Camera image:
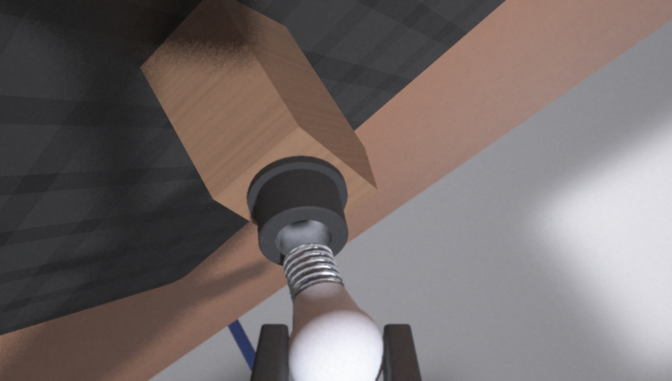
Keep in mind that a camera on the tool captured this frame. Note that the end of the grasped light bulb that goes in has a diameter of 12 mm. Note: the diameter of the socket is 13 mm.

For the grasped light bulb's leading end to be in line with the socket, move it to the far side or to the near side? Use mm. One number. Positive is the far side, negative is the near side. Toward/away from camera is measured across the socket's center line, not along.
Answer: -4
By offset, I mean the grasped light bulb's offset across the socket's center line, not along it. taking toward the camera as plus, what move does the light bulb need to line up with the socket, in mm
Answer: +4 mm
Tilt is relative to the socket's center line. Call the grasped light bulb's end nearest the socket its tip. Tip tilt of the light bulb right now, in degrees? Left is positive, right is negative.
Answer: +7°
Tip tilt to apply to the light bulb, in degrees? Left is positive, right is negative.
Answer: -7°
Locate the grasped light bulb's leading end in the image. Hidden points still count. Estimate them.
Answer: (307, 258)
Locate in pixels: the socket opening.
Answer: (304, 240)
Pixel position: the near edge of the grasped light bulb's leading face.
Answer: (305, 242)
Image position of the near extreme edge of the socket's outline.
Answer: (301, 220)
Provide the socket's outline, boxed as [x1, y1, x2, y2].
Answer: [275, 220, 331, 258]
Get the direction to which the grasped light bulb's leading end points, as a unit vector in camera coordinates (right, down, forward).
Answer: [-0.27, -0.65, 0.71]
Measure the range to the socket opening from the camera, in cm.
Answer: 11.8 cm
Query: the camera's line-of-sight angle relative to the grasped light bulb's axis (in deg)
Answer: 51
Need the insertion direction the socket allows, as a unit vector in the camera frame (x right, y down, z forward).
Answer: [-0.15, -0.67, 0.73]
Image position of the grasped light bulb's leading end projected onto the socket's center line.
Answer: (305, 247)
